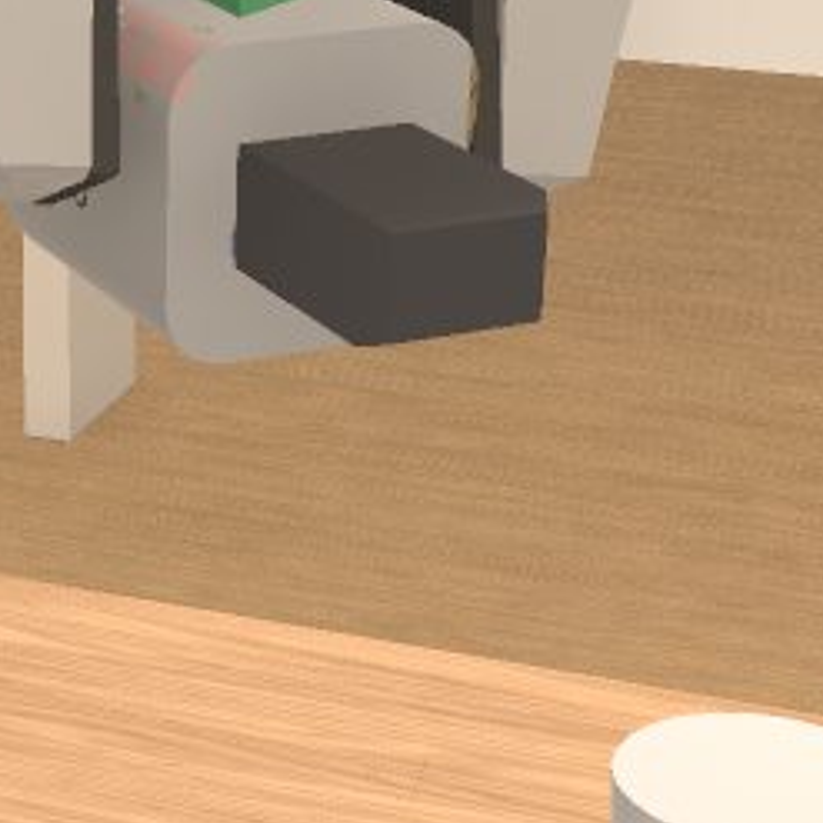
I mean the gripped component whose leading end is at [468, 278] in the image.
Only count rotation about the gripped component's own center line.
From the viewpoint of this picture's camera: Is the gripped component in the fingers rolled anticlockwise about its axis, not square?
Yes

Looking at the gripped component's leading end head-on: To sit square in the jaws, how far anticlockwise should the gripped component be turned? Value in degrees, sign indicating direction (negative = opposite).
-6
